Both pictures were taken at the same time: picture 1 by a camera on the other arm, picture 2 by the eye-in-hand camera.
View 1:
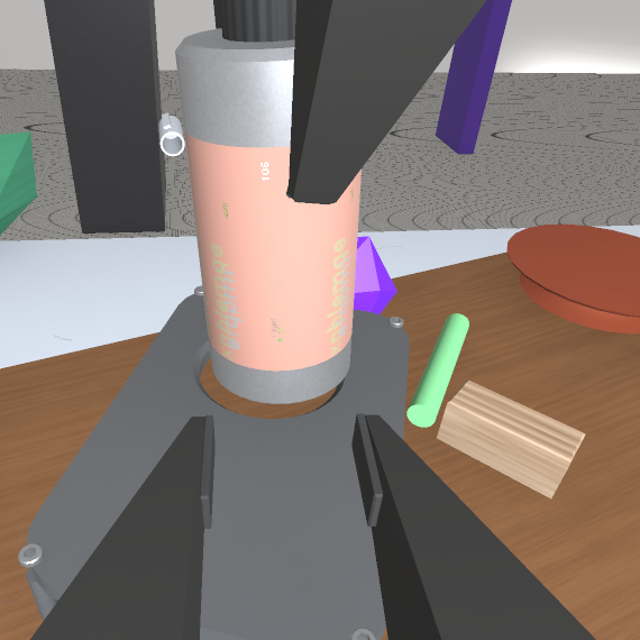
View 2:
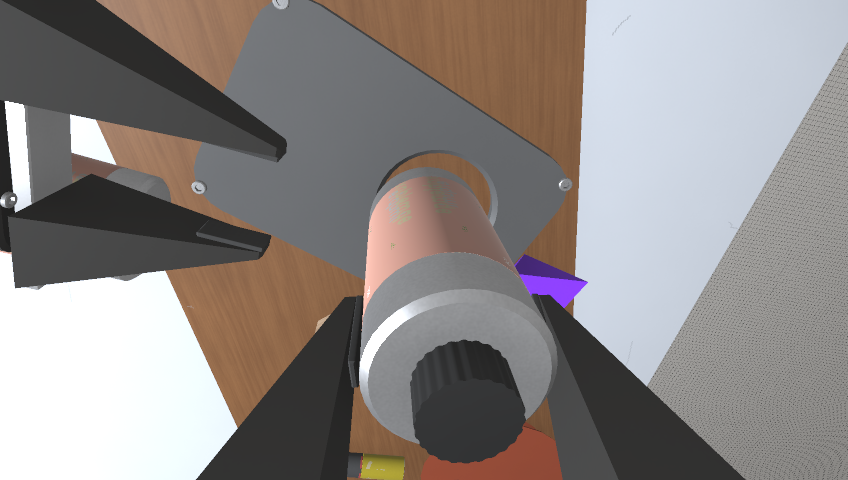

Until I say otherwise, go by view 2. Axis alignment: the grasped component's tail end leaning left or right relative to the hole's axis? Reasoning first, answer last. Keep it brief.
Leading end at [425, 219]
50 mm back along its center line: [438, 279]
If it were straight, that would be at [431, 289]
The difference has a component of 7.9 px right
At about 3.2 px/mm, that's 7.9 / 3.2 = 2.5 mm
Its tail end leans asin(2.5 / 50) = 3° that way, so its leading end points left
So: Right
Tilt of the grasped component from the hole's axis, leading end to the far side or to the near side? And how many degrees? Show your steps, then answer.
If it were straight, the grasped component would be seen about 26° from end-on
It's seen about 23° from end-on
Its tail end leans 26 - 23 = 3° to the near side, so its leading end points to the far side
So: Far side, 3°
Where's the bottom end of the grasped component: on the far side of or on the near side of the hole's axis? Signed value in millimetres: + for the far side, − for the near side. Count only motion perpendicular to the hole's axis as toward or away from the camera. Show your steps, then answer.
View 2: leading end at [425, 219], hole at [436, 209]
View 1: leading end at [280, 363], hole at [269, 365]
Let g be the gap along the axis, d the offset away from view 2's camera, and s the offset to the right in view 2
s ≈ -5.1 mm
In view 2 it looks 3.2 mm out along the axis: 0.42 g + 0.91 d + 0.03 s = 3.2
In view 1 it looks 1.2 mm out along the axis: 0.78 g + 0.29 d + 0.55 s = 1.2
Solving: g = 4.5 mm, d = 1.6 mm
So: 1.6
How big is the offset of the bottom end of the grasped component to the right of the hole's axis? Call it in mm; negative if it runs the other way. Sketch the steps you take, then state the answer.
Leading end at [425, 219], hole at [436, 209]
Gap along the axis ≈ 4.5 mm
Pushed straight in, it lands at [424, 214]
Its miss has a component of 12.2 px left
Scale that way ≈ 2.4 px/mm
Offset = 12.2 / 2.4 = 5.1 mm
So: -5.1
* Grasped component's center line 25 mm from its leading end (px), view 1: [278, 297]
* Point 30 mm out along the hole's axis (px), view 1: [273, 289]
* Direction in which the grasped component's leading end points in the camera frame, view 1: [0.05, 0.81, 0.58]
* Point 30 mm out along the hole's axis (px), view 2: [441, 244]
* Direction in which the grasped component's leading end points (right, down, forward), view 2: [-0.08, -0.42, 0.91]
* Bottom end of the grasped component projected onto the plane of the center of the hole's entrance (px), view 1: [279, 373]
